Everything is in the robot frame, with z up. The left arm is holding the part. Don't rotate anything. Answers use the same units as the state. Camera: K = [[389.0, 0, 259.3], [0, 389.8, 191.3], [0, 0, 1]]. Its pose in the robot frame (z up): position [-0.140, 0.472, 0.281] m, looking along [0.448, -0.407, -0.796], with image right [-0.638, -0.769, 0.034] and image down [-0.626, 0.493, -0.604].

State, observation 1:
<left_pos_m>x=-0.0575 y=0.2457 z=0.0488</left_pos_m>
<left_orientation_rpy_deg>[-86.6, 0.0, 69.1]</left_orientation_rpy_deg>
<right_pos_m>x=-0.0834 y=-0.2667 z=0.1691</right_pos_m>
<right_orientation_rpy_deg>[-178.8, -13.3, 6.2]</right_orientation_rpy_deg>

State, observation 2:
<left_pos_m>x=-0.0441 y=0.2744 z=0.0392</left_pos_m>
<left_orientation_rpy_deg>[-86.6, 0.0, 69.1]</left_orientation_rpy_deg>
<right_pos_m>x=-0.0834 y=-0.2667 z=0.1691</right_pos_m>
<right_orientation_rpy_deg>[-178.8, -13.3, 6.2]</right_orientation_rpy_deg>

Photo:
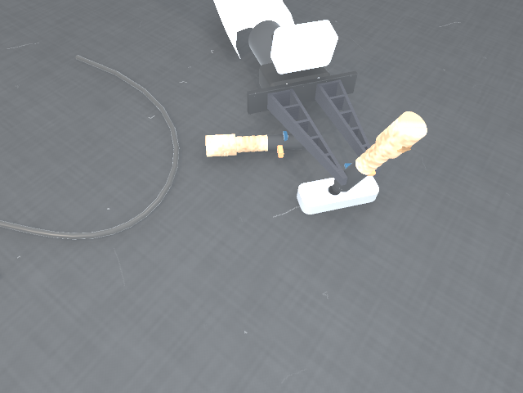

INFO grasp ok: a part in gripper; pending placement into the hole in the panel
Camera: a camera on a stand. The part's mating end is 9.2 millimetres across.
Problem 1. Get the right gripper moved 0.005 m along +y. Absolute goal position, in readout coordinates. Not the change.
x=-0.0834 y=-0.2617 z=0.1691
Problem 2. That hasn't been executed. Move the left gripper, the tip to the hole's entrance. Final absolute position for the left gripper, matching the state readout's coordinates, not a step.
x=-0.0434 y=0.2763 z=0.0375
